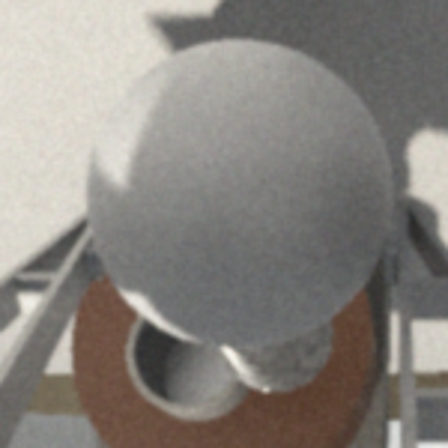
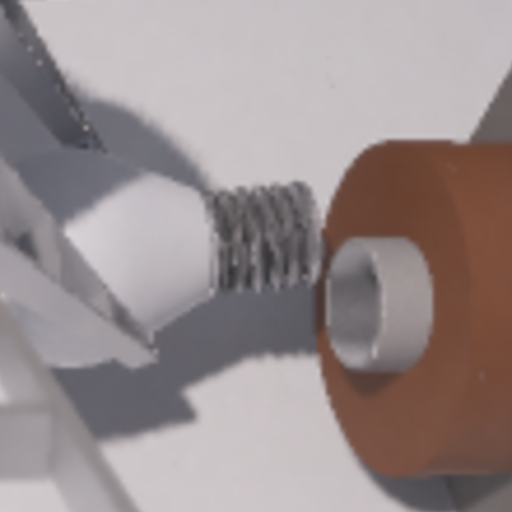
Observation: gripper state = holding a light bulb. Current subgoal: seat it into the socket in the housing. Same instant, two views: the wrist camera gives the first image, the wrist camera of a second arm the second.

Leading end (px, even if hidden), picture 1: (277, 342)
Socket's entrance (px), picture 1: (186, 349)
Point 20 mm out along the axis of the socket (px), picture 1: (161, 325)
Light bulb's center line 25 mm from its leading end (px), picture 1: (263, 288)
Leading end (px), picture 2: (308, 233)
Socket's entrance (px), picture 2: (352, 304)
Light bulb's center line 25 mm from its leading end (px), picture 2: (204, 243)
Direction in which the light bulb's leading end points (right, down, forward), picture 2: [0.99, -0.10, 0.05]
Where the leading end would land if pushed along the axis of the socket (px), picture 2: (323, 233)
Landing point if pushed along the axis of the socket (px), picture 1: (280, 346)
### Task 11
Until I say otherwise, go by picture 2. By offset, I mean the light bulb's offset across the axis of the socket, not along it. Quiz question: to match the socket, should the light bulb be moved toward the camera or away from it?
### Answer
Toward it
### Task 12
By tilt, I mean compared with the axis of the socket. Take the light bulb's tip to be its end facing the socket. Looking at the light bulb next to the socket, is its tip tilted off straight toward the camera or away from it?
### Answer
Its tip is tilted off toward the camera.
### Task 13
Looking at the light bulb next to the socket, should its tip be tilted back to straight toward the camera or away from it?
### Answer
Its tip should be tilted back away from the camera.
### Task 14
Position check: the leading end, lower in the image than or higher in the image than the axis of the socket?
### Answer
Higher
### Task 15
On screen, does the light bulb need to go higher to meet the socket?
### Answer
No
